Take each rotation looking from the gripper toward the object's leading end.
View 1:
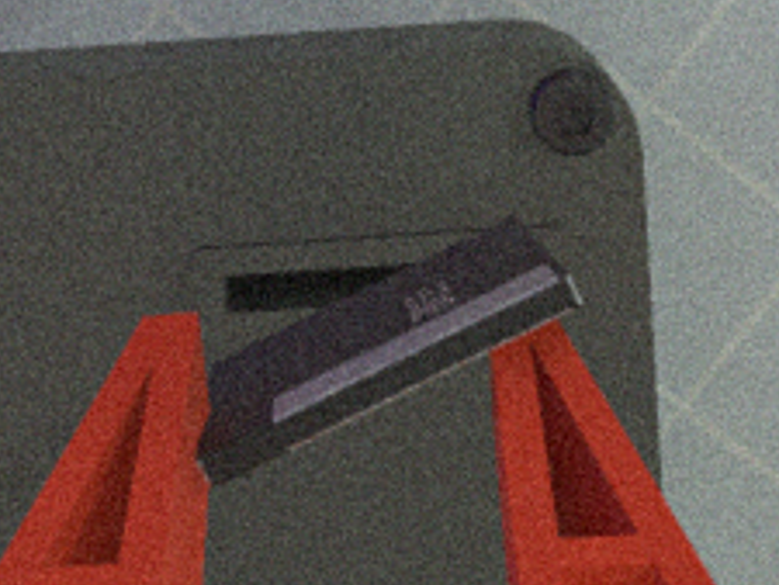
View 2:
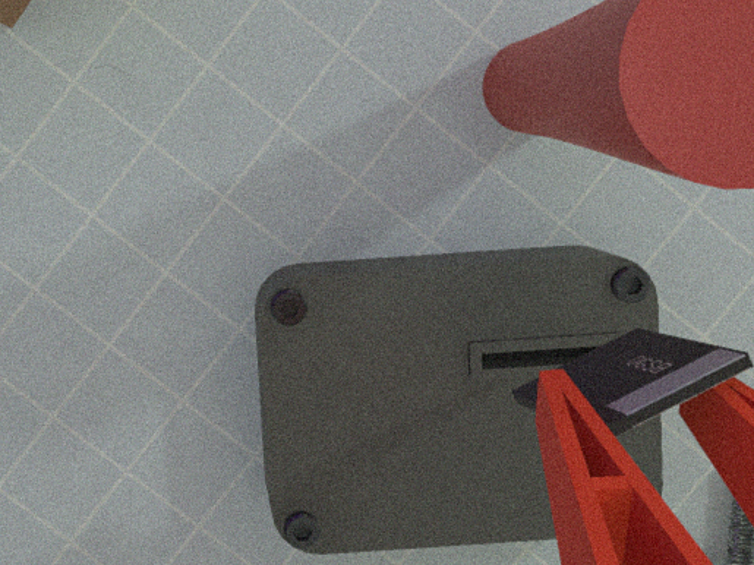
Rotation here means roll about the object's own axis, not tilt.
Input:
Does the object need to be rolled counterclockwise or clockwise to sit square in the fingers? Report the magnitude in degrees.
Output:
clockwise, 22°
